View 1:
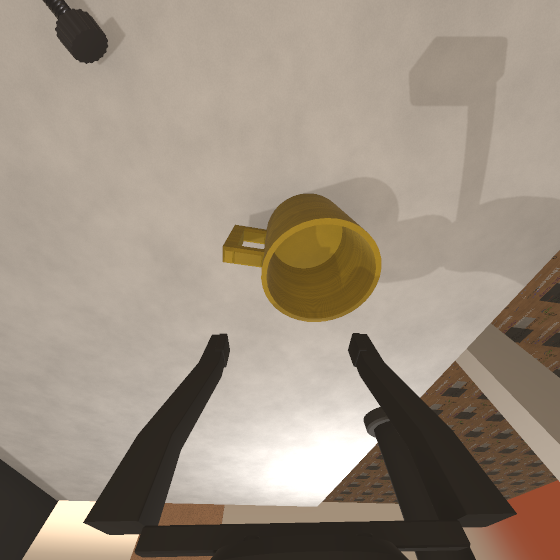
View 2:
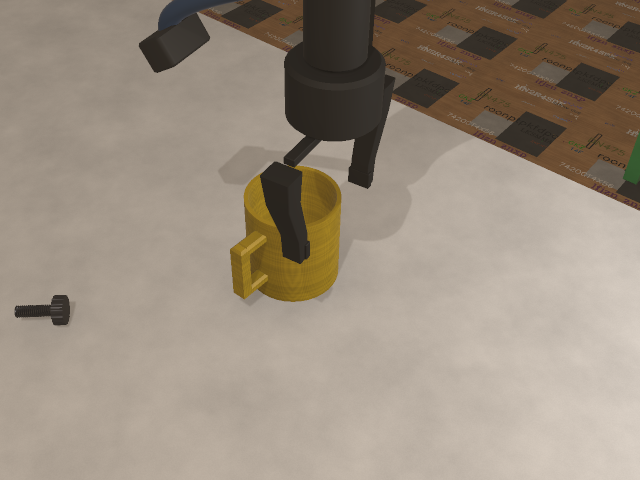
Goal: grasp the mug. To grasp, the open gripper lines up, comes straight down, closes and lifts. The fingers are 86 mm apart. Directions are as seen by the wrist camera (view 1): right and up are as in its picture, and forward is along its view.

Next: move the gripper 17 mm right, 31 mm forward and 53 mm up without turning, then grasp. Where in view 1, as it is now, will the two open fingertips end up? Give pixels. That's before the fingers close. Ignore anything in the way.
(257, 269) and (356, 270)

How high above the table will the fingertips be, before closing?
42 mm

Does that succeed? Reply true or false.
true
